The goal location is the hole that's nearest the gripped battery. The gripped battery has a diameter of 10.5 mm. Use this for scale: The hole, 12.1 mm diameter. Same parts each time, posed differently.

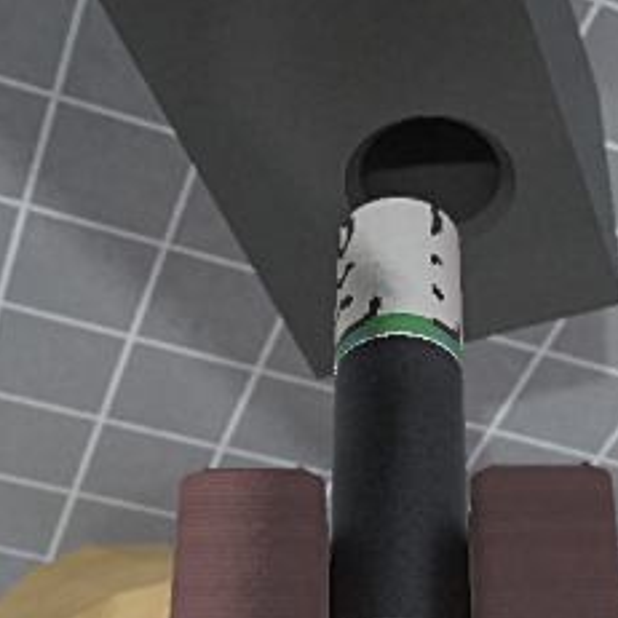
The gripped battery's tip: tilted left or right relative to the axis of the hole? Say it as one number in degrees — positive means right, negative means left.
+1
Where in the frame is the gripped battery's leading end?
x=398, y=241
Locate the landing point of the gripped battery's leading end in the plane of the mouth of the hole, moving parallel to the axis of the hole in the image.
x=398, y=240
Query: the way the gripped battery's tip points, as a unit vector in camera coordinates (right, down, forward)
[-0.04, -0.82, 0.58]

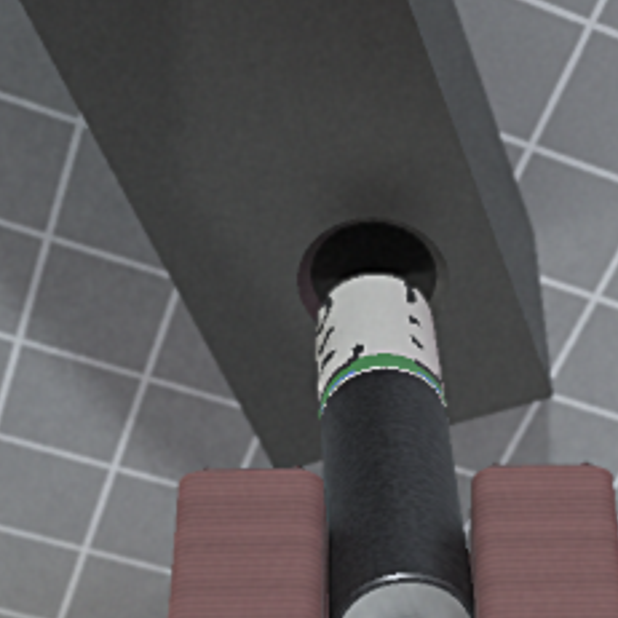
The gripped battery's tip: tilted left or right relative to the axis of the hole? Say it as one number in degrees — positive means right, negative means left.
-3
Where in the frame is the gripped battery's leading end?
x=374, y=325
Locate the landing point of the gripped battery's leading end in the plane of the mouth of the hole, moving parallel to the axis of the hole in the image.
x=374, y=267
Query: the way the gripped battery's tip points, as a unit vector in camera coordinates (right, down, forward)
[-0.11, -0.63, 0.77]

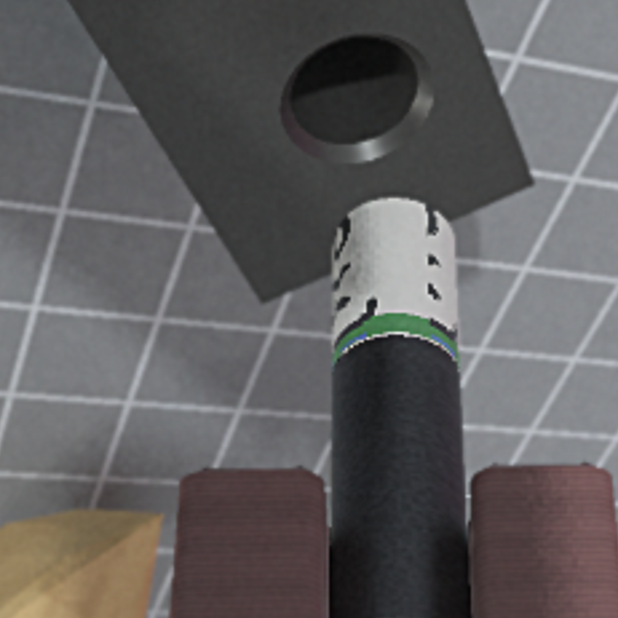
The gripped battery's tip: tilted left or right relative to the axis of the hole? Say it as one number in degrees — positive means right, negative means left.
+13
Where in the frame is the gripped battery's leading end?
x=394, y=242
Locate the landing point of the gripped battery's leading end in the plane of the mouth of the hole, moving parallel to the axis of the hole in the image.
x=348, y=117
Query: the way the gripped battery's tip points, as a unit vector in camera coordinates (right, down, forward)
[-0.05, -0.82, 0.58]

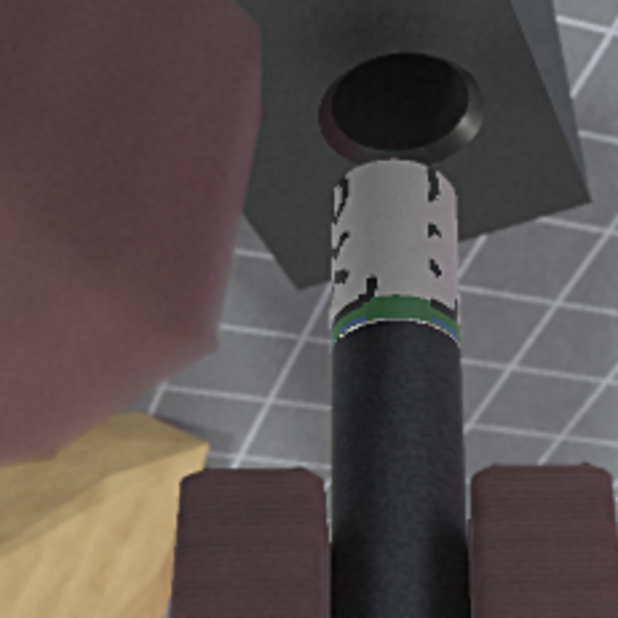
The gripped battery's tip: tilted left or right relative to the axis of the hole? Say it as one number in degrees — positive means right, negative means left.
+5
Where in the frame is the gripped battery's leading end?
x=394, y=198
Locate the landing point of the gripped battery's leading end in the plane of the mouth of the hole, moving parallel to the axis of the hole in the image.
x=383, y=119
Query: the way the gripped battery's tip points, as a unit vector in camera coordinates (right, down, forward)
[-0.04, -0.90, 0.44]

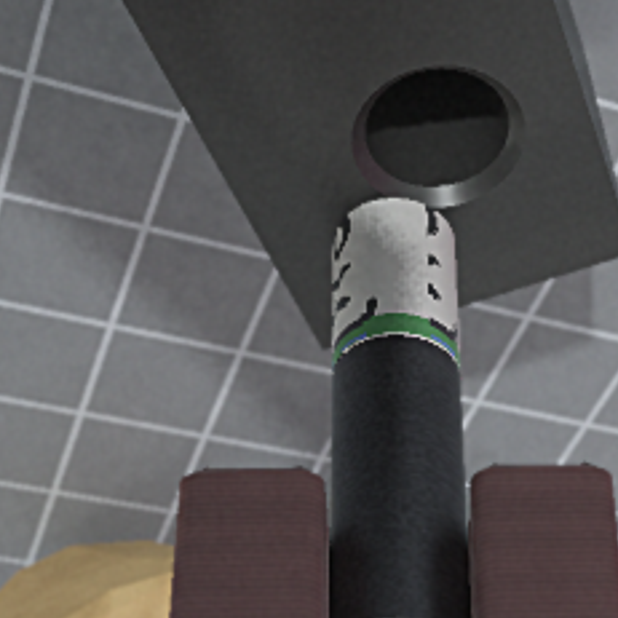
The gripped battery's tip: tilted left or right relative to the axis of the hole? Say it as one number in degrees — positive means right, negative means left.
+5
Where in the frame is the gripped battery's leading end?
x=394, y=242
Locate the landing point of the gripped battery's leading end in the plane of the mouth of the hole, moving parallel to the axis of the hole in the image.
x=393, y=236
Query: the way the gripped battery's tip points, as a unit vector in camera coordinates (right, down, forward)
[-0.05, -0.82, 0.58]

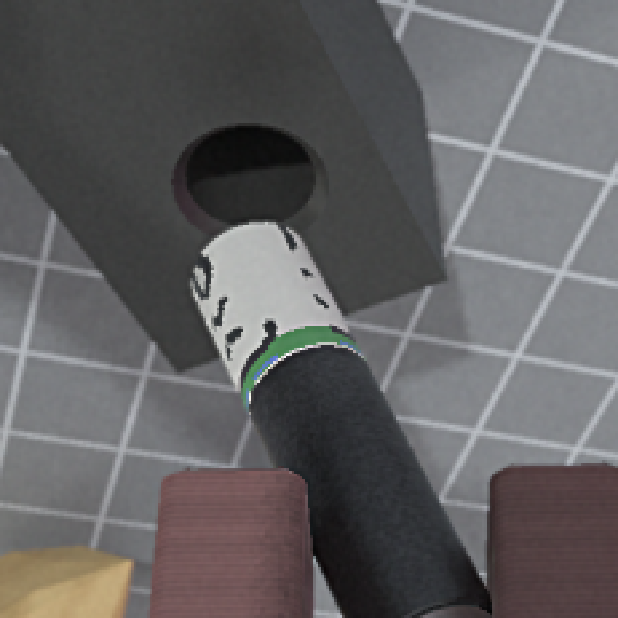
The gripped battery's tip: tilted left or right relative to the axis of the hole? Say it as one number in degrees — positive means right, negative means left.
-16
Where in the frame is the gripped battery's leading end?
x=249, y=269
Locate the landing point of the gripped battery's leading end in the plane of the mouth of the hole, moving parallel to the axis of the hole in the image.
x=245, y=158
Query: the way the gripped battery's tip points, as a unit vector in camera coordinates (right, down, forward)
[-0.39, -0.74, 0.55]

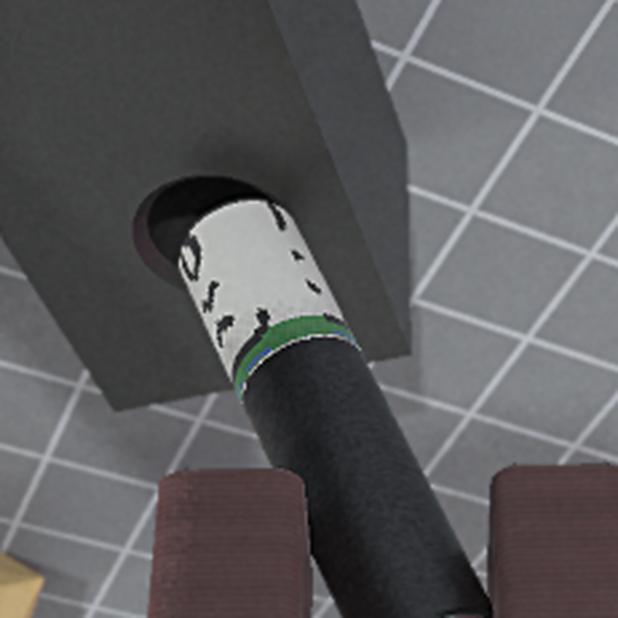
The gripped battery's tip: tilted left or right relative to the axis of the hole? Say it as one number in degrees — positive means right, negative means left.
-21
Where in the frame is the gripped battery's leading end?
x=237, y=246
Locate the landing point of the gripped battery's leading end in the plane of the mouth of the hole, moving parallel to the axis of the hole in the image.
x=239, y=217
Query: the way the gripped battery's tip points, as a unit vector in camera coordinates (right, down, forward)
[-0.41, -0.78, 0.47]

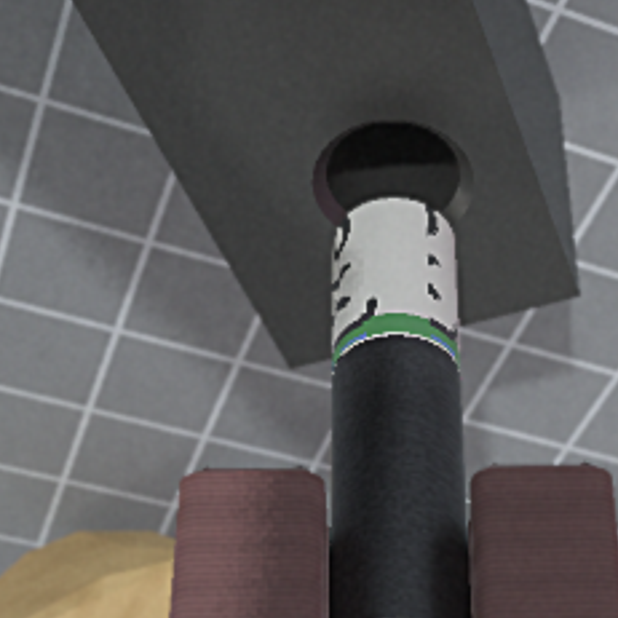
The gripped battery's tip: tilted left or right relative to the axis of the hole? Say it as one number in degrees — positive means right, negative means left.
0
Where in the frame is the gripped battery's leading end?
x=394, y=242
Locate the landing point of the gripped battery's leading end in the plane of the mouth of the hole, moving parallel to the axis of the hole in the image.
x=393, y=184
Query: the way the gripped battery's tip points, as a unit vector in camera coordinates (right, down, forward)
[-0.05, -0.82, 0.58]
